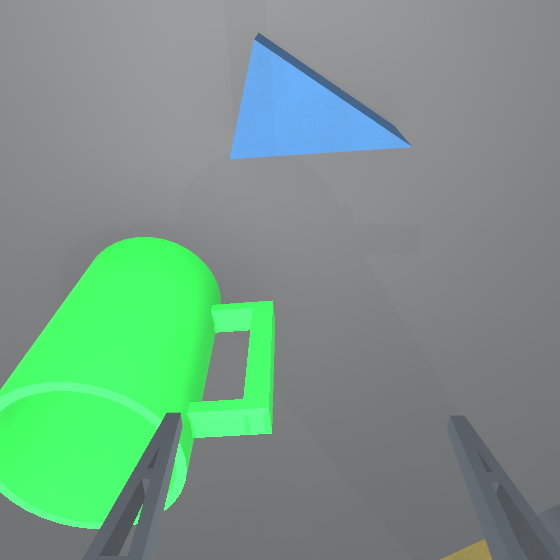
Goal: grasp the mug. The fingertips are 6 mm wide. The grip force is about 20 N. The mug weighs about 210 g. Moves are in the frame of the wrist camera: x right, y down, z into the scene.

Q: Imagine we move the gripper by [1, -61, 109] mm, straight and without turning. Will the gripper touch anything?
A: Yes

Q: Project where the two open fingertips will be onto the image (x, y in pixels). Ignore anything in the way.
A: [225, 240] and [379, 242]
